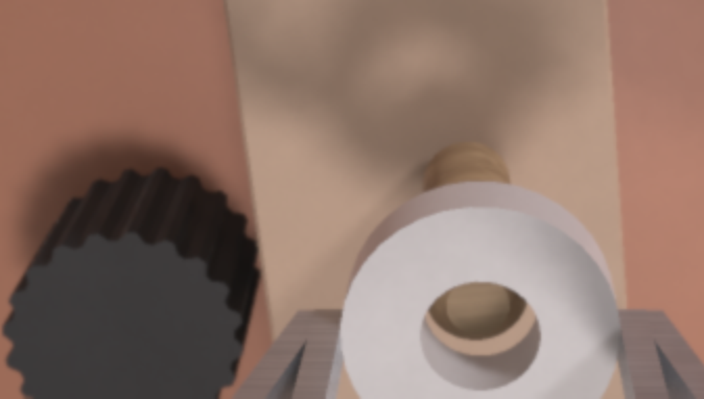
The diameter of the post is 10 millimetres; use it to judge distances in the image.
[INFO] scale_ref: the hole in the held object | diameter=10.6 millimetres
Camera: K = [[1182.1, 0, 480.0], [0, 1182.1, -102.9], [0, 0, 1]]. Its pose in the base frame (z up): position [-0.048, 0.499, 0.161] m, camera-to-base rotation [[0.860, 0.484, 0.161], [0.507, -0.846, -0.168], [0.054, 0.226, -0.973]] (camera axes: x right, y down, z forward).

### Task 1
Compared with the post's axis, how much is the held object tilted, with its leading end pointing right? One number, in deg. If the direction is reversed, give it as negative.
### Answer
3.0
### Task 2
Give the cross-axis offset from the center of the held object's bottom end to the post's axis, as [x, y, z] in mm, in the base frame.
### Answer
[0.7, -1.4, 0.0]
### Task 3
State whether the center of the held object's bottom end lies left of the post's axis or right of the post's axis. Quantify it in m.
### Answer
right, 0.0002 m
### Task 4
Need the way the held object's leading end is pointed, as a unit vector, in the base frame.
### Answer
[0.06, 0.01, -1.00]
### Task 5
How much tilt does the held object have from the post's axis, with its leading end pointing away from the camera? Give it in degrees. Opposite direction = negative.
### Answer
1.7
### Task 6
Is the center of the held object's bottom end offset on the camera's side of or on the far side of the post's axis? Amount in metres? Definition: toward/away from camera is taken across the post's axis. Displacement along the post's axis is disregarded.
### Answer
camera's side, 0.0015 m
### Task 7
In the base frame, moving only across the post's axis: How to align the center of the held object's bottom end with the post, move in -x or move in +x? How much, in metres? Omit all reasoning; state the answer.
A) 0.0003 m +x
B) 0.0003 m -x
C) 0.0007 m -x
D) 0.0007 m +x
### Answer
D
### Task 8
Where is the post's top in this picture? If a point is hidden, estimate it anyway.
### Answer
(478, 305)
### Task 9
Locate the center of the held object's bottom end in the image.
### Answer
(480, 303)
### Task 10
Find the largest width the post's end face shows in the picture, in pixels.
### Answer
63 px
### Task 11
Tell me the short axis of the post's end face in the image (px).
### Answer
56 px
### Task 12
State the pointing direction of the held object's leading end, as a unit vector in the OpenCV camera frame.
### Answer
[0.00, -0.20, 0.98]
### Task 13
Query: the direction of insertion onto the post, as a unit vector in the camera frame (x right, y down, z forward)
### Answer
[-0.05, -0.23, 0.97]
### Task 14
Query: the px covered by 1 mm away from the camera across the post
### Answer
9.5
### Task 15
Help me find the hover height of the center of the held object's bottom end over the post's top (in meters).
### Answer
0.0021 m
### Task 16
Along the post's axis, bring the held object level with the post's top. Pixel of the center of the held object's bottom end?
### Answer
(479, 291)
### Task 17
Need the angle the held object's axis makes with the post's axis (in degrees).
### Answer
3.4°
